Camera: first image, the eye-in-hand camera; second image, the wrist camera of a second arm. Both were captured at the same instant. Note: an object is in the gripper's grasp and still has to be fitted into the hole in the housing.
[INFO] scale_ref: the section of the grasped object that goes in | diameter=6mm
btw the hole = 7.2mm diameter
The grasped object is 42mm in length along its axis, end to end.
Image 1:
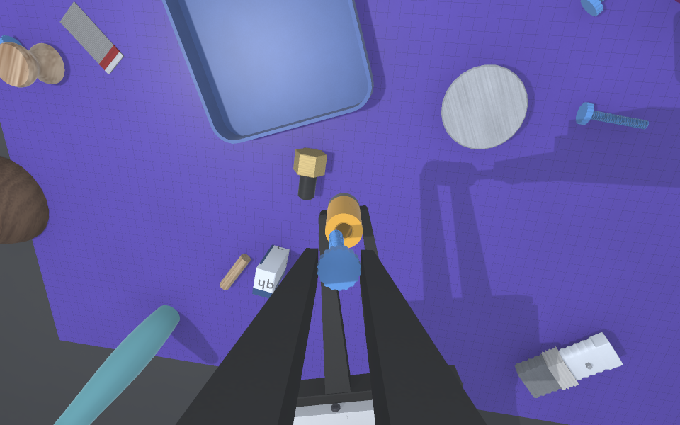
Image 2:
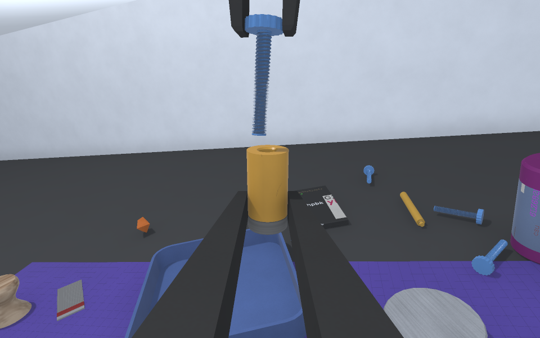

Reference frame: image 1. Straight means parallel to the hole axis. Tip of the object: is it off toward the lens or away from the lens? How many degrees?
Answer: Away from the lens, 7°

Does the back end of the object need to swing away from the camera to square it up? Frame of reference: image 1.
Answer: Yes

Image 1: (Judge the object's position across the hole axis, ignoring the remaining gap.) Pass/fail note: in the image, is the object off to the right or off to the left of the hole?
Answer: Off to the left

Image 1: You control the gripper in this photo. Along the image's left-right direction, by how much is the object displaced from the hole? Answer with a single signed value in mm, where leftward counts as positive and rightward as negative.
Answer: +3.4 mm

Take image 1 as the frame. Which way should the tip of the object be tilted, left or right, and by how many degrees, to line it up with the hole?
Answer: Right, 2 degrees
